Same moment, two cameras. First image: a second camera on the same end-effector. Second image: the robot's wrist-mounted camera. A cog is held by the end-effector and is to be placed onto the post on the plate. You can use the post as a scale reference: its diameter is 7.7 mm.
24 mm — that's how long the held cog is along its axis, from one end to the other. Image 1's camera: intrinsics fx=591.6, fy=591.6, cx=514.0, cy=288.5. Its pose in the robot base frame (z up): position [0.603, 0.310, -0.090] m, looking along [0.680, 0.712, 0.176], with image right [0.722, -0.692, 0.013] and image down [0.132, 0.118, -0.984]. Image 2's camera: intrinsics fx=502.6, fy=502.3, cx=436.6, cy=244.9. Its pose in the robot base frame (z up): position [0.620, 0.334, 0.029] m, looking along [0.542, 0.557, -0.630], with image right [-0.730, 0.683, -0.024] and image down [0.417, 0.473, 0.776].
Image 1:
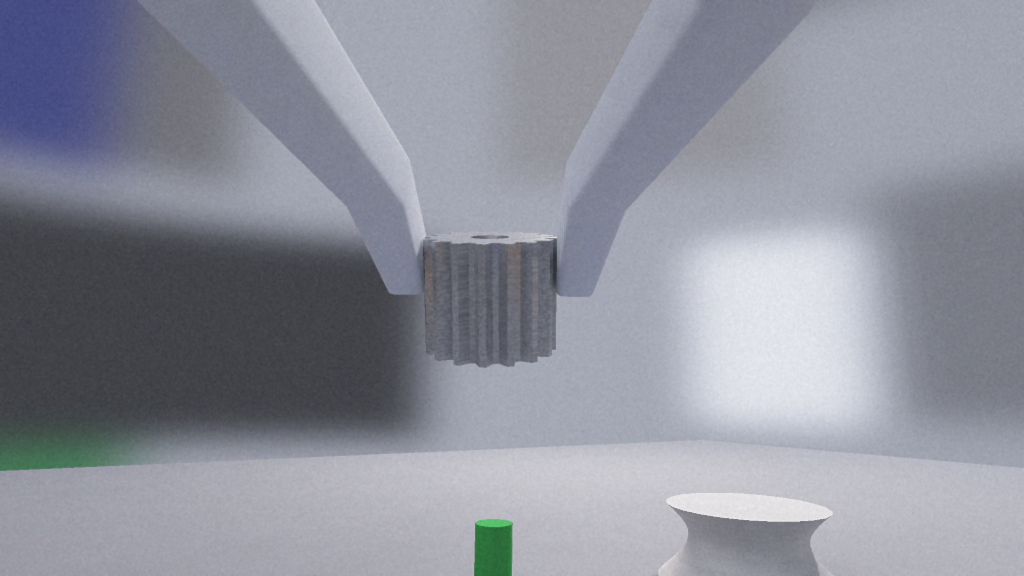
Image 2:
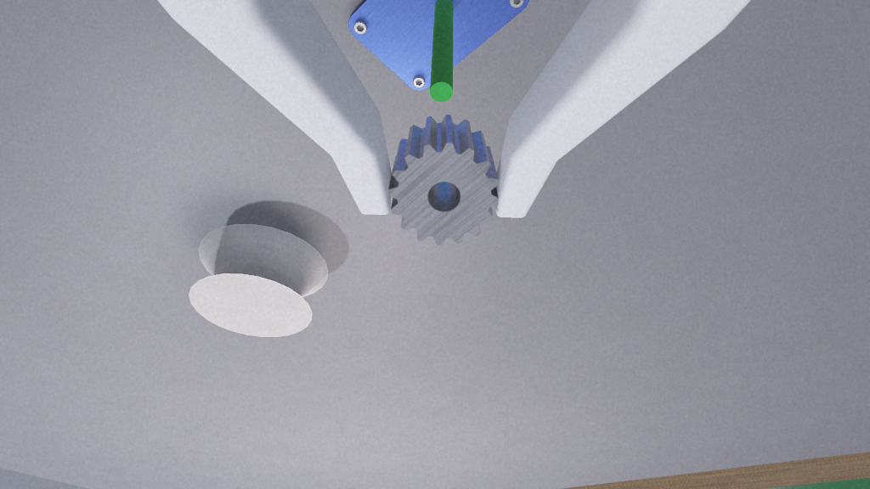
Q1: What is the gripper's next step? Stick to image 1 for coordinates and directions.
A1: Tilt the cog's tail end 21 degrees away from the camera, pivoting on its leading end. Shift the cog 1 mm right and 1 mm away from the camera. Then guide it straight on.
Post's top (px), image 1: (494, 522)
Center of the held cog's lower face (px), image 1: (490, 347)
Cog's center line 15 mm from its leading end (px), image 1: (490, 278)
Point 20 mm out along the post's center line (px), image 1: (495, 422)
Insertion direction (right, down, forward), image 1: [-0.01, 0.98, -0.18]
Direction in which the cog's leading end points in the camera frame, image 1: [0.00, 0.98, 0.18]
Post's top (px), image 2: (441, 92)
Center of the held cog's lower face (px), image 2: (443, 162)
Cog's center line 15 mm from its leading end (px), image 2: (443, 183)
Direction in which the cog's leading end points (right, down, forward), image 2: [0.01, -0.50, 0.86]
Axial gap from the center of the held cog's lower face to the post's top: 36 mm
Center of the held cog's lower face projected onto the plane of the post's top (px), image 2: (445, 90)
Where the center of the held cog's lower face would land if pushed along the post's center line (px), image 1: (487, 523)
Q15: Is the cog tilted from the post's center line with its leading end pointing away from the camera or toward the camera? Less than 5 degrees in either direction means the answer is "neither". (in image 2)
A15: Away
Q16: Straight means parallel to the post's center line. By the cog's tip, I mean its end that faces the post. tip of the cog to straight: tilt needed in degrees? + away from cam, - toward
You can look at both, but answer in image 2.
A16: -21°
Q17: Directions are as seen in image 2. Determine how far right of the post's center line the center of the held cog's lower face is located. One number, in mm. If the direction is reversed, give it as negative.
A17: 1
